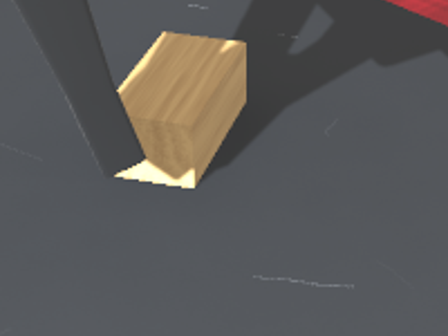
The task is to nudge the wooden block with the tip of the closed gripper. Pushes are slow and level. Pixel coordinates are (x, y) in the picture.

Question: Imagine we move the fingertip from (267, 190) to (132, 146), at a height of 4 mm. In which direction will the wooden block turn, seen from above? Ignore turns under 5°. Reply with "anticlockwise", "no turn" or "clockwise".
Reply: clockwise
